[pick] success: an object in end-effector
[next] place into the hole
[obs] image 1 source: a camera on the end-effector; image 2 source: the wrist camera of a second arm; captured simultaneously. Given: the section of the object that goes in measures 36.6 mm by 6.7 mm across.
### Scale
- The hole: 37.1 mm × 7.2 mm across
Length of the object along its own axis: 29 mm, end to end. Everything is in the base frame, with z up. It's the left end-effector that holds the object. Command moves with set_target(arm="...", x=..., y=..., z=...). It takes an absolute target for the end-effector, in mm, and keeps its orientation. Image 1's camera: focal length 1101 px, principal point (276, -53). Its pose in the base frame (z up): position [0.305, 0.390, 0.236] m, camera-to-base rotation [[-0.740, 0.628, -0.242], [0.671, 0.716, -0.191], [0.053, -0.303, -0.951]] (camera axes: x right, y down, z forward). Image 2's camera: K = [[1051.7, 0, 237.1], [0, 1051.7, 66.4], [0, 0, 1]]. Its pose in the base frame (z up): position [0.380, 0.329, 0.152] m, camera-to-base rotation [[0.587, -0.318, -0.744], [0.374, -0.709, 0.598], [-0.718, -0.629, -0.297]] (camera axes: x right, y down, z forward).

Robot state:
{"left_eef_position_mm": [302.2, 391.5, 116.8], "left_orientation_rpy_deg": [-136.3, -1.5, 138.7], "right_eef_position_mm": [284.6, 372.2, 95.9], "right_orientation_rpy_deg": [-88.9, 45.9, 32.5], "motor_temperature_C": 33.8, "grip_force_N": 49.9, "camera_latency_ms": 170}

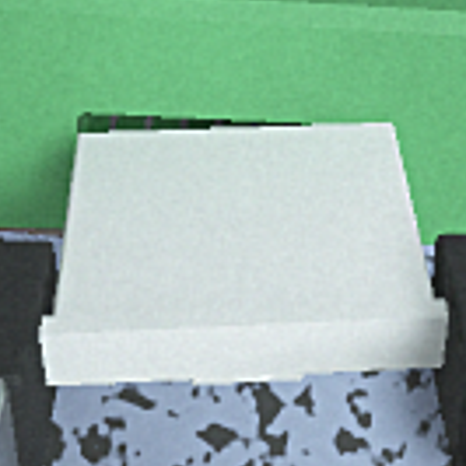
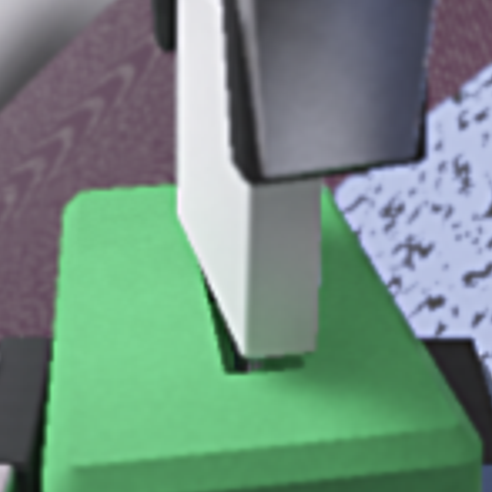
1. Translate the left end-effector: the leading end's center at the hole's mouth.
set_target(arm="left", x=301.9, y=391.2, z=116.2)
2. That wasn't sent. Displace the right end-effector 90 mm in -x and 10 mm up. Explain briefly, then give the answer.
Now at [284.6, 372.2, 95.9]
Move by [-90.0, 0.0, 10.0]
x: 284.6 - 90.0 = 194.6
y: 372.2 + 0.0 = 372.2
z: 95.9 + 10.0 = 105.9
Answer: set_target(arm="right", x=194.6, y=372.2, z=105.9)
